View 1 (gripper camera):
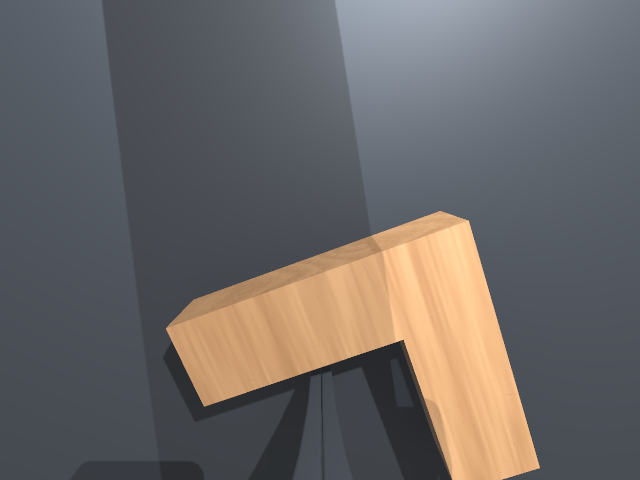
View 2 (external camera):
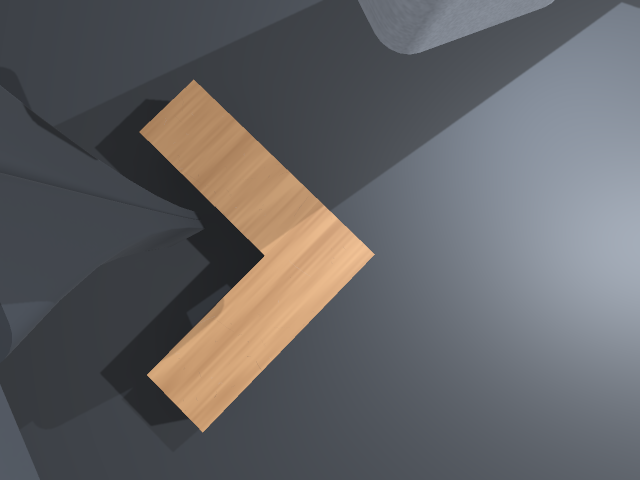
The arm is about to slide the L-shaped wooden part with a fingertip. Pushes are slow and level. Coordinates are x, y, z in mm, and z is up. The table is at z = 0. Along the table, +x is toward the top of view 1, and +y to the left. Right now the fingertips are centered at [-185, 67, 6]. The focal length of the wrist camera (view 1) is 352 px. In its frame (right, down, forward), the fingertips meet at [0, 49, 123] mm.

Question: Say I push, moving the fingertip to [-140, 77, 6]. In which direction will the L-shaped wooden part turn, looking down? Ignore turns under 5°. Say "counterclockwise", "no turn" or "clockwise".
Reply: clockwise
